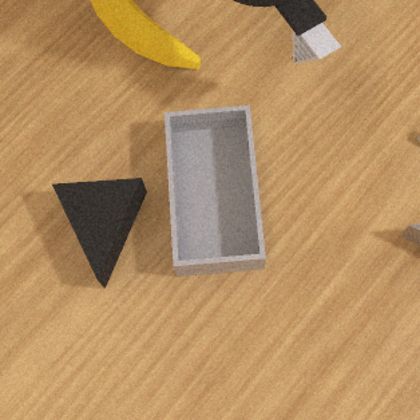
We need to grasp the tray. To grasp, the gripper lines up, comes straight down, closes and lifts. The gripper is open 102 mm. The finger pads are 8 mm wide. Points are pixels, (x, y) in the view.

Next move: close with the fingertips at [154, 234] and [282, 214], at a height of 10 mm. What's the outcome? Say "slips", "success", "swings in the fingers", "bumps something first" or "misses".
success
